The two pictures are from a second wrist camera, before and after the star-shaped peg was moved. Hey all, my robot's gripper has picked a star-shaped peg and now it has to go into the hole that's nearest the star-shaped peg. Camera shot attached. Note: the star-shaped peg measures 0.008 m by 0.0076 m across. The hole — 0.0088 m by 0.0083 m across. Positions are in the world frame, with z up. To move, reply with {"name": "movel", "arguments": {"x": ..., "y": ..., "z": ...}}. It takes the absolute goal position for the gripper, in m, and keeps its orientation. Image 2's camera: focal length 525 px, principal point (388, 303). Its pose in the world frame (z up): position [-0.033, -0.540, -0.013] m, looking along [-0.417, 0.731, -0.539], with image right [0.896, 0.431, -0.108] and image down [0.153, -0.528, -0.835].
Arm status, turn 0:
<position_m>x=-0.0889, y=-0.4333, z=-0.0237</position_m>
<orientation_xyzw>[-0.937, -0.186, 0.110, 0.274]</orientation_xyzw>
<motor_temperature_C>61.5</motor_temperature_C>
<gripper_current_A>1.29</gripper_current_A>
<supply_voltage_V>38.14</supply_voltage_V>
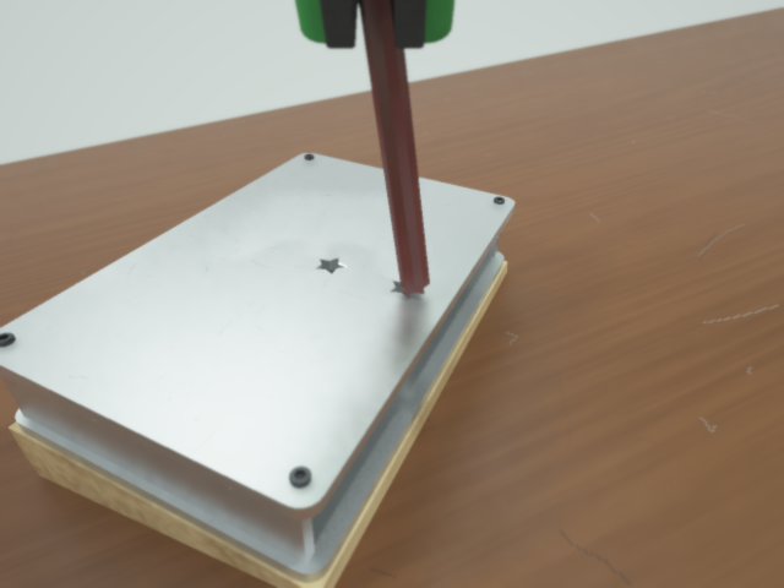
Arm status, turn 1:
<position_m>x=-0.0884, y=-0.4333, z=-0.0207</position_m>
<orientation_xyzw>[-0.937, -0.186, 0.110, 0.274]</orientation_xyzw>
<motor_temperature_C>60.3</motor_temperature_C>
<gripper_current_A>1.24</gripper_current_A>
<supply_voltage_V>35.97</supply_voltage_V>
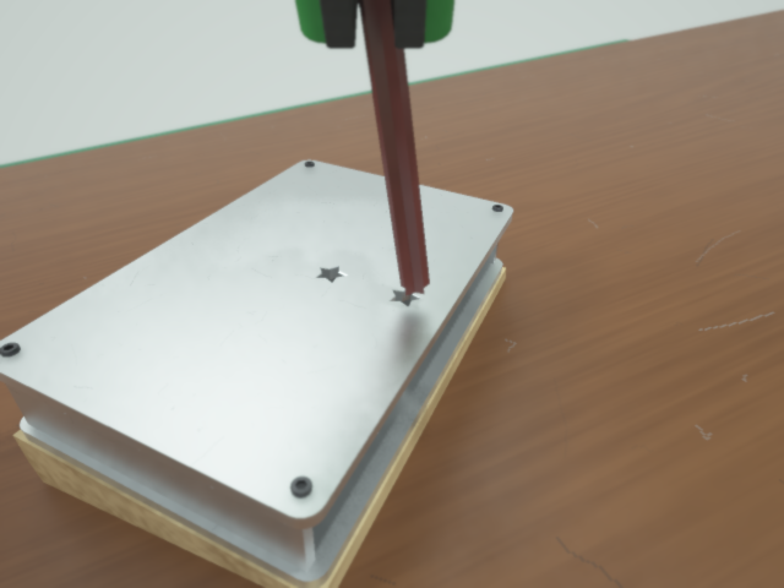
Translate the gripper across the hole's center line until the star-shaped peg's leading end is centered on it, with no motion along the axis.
{"name": "movel", "arguments": {"x": -0.0920, "y": -0.4317, "z": -0.0201}}
